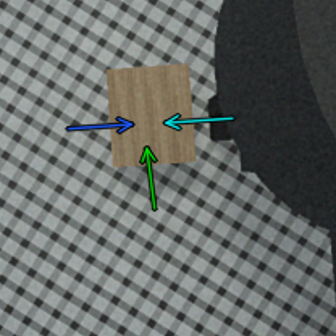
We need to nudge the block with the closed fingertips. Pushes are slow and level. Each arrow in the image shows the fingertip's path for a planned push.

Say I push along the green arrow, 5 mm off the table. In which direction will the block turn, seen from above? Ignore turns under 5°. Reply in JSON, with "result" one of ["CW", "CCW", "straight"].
{"result": "straight"}
